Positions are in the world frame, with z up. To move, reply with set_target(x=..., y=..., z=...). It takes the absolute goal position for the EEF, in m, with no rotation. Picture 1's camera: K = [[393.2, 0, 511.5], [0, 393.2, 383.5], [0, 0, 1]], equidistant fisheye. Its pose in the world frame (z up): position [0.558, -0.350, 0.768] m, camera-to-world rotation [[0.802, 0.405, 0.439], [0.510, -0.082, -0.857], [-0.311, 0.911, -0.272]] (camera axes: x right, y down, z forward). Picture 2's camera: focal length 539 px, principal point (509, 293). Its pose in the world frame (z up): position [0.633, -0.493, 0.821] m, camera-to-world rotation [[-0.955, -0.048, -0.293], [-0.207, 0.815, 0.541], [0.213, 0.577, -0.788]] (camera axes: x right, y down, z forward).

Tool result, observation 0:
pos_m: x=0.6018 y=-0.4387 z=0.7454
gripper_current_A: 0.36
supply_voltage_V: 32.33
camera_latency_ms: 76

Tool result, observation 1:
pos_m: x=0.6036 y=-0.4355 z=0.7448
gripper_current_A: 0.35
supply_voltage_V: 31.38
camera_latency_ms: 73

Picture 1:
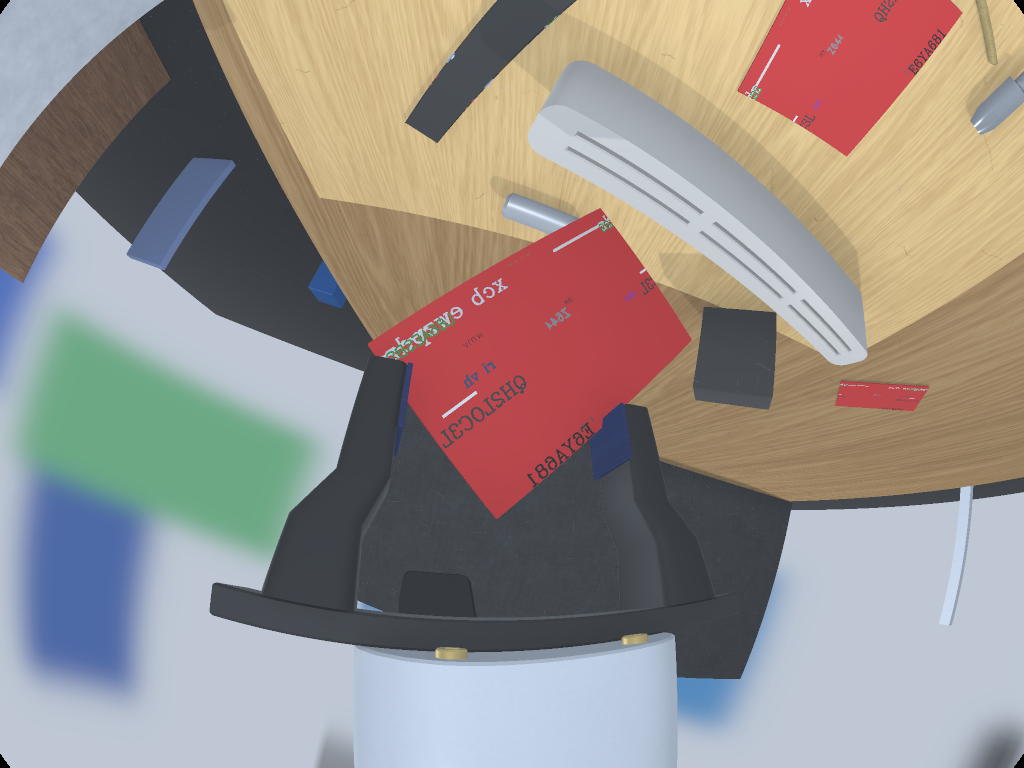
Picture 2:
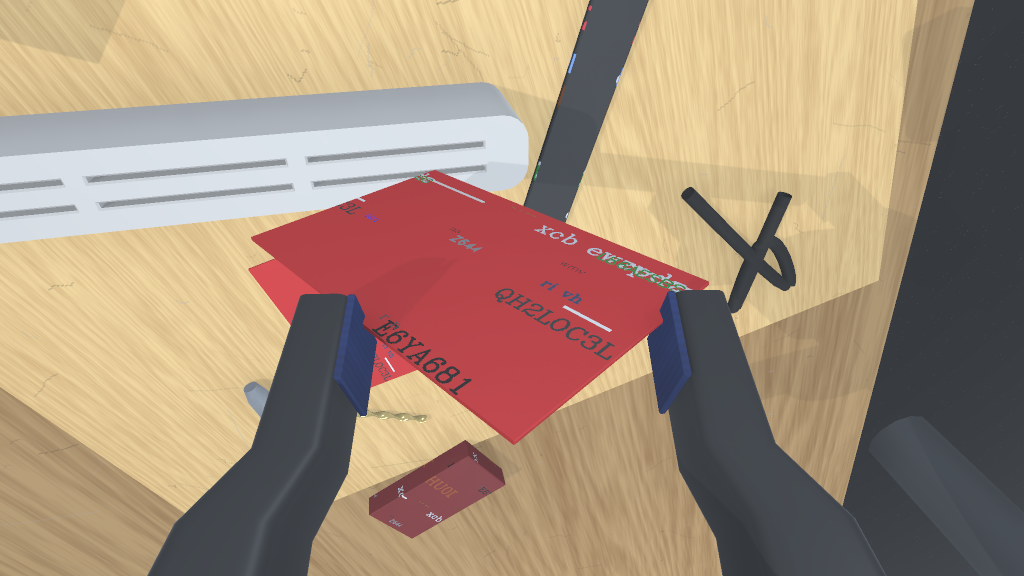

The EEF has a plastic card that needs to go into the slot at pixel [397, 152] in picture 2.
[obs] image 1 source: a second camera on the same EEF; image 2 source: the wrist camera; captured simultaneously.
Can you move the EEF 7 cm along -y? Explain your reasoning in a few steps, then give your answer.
Now at x=0.6036 y=-0.4355 z=0.7448
Move by x=0.0000 y=-0.0700 z=0.0000
x: 0.6036 + 0.0000 = 0.6036
y: -0.4355 - 0.0700 = -0.5055
z: 0.7448 + 0.0000 = 0.7448
Answer: set_target(x=0.6036, y=-0.5055, z=0.7448)
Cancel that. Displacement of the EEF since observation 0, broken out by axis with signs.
x=0.0018 y=0.0032 z=-0.0006
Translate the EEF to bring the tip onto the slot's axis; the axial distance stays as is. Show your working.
Now at x=0.6036 y=-0.4355 z=0.7448
Move by x=-0.0131 y=-0.0019 z=0.0000
x: 0.6036 - 0.0131 = 0.5905
y: -0.4355 - 0.0019 = -0.4374
z: 0.7448 + 0.0000 = 0.7448
Answer: set_target(x=0.5905, y=-0.4374, z=0.7448)
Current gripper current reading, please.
0.35 A
